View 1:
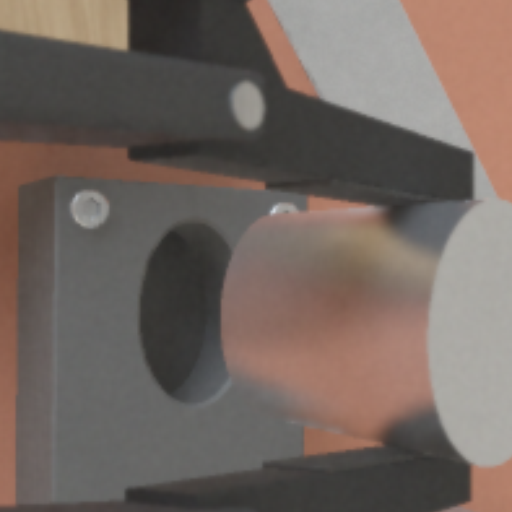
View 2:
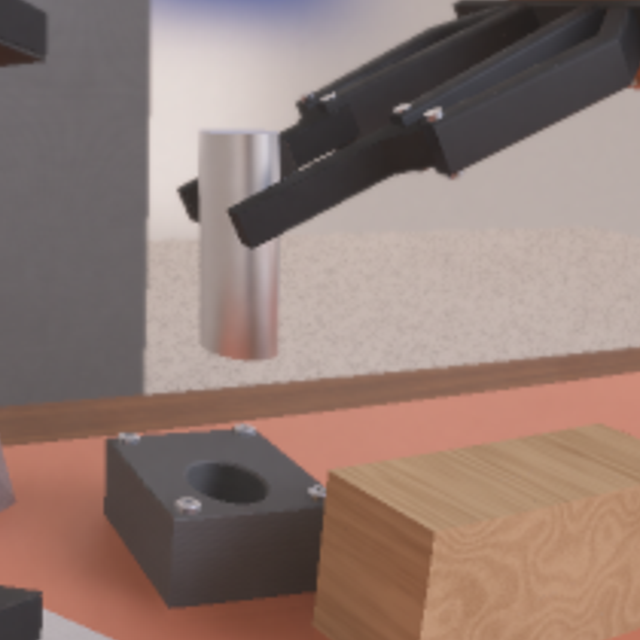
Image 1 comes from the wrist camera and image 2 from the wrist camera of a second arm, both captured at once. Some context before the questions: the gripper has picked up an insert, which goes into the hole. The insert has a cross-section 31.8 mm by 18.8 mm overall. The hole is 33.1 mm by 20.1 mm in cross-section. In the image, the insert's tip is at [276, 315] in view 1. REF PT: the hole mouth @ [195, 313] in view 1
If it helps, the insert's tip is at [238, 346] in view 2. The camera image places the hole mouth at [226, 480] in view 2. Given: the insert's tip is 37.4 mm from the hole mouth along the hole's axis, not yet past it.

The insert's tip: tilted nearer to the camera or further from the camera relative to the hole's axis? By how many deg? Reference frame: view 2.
0°
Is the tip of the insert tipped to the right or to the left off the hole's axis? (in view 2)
right
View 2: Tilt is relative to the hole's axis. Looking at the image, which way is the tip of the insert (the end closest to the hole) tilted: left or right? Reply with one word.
right
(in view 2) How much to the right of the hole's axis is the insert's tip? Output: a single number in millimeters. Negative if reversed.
1.5
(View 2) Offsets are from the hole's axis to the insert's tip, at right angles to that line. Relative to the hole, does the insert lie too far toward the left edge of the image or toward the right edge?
It lies too far toward the right edge.
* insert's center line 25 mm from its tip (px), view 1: [358, 322]
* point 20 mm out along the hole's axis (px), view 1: [240, 314]
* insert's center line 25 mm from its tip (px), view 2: [239, 252]
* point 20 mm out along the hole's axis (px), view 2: [230, 410]
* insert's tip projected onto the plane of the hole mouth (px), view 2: [231, 480]
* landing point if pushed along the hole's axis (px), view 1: [187, 312]
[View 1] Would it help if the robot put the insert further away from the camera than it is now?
Yes
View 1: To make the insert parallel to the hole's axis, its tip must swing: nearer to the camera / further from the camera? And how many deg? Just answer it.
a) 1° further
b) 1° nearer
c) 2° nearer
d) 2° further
d
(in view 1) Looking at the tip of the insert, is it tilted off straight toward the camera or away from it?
Toward
